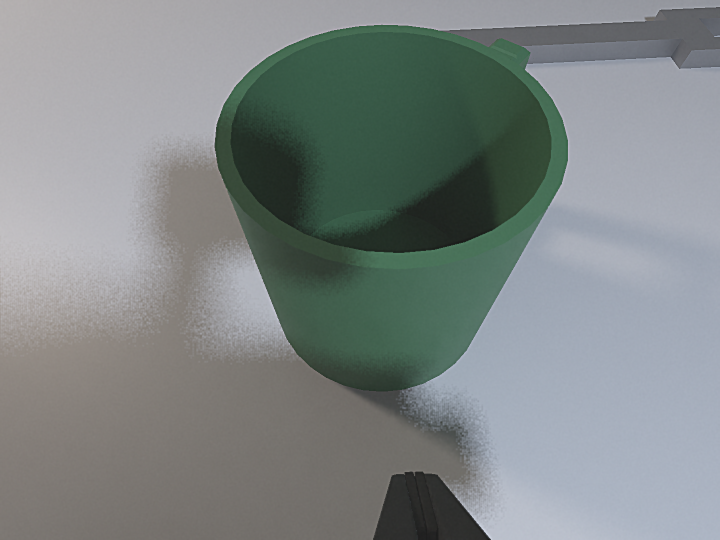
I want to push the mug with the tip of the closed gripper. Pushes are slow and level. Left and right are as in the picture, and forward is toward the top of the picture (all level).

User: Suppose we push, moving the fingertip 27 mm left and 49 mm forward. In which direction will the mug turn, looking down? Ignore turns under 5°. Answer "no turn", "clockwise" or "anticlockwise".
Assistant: clockwise

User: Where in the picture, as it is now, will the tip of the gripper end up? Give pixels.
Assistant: (308, 293)

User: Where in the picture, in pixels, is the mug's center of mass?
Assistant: (393, 227)

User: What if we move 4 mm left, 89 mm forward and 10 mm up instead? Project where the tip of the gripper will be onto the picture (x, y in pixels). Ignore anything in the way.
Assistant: (385, 164)

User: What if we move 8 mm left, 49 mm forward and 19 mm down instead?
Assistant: (373, 321)
